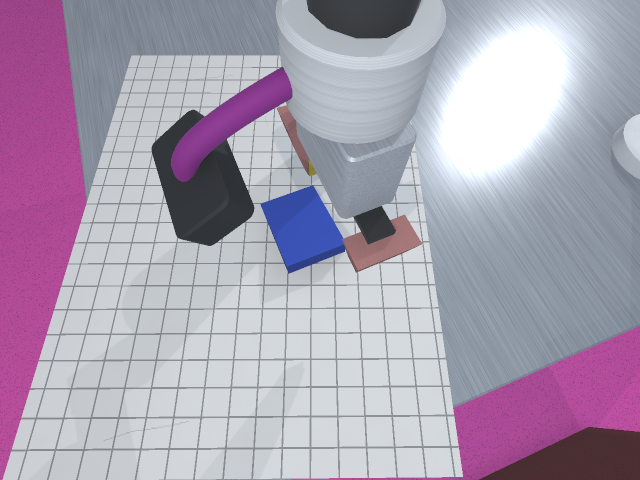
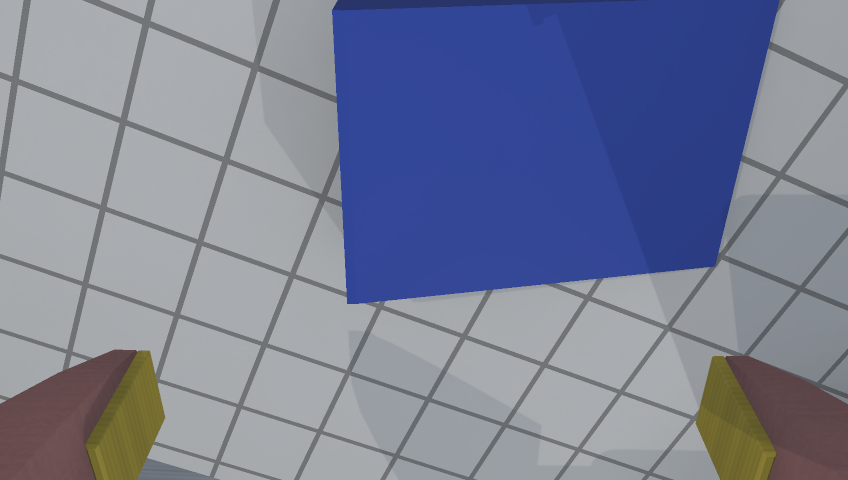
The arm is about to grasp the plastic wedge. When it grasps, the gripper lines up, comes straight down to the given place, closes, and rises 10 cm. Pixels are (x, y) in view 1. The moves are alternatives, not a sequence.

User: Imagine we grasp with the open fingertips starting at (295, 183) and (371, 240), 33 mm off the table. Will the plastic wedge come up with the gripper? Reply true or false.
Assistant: false

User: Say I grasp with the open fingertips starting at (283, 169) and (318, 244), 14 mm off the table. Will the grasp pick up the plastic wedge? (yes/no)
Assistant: no
